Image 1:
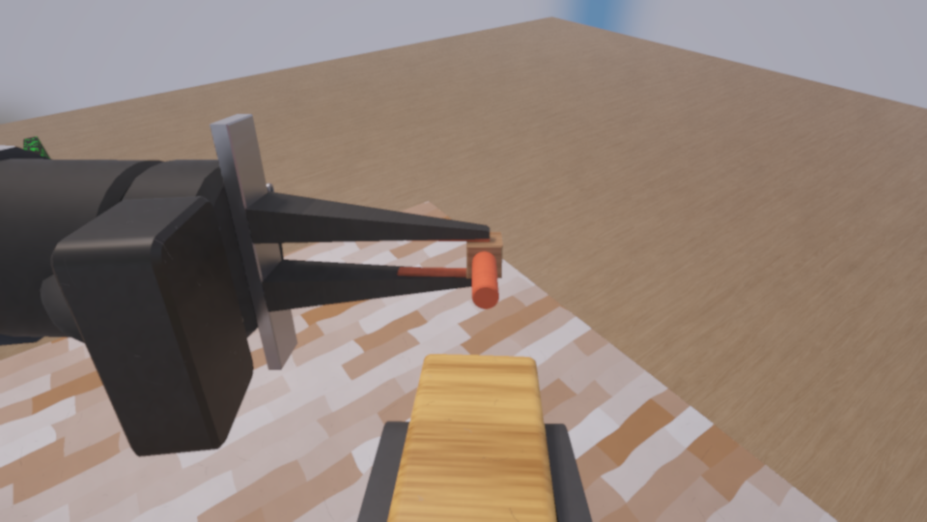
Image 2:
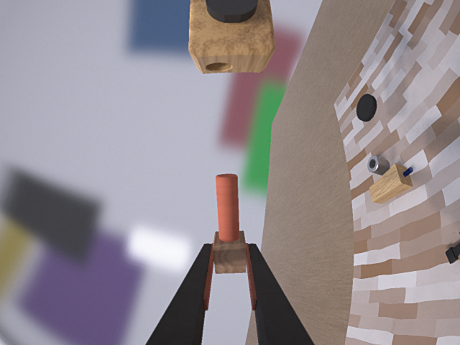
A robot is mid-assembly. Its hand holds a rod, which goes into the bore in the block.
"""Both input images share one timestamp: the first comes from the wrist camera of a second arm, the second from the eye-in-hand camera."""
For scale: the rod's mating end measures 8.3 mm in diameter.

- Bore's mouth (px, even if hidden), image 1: [490, 383]
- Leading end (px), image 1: [485, 298]
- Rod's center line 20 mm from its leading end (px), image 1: [484, 269]
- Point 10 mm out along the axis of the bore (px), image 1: [491, 356]
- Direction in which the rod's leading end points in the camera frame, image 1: [-0.03, 0.41, -0.91]
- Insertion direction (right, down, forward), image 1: [-0.06, 0.42, -0.91]
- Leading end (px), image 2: [226, 175]
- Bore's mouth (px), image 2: [218, 67]
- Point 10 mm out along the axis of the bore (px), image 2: [219, 91]
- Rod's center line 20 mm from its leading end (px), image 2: [228, 224]
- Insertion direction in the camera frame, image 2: [-0.03, -0.98, -0.18]
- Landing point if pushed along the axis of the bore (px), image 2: [223, 65]
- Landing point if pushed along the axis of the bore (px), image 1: [482, 389]

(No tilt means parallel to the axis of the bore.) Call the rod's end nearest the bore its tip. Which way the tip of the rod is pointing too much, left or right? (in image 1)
It points too much to the right.

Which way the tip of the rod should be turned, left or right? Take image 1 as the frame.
It should be turned to the left.

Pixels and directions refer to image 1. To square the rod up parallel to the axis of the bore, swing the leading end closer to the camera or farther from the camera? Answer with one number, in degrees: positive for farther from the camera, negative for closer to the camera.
0.5

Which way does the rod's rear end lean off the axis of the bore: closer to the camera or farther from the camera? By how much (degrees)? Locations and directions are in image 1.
0.5 degrees farther

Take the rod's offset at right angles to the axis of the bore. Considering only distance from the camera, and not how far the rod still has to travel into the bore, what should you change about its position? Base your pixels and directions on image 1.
Move it closer to the camera

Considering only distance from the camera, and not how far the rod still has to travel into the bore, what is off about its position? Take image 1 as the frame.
It is too far from the camera

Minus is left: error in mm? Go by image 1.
-1.9 mm

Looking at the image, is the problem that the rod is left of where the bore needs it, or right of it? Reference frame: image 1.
It's left of it.

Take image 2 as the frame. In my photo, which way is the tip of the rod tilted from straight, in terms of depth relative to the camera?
Away from the camera

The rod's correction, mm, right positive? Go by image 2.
-1.6 mm
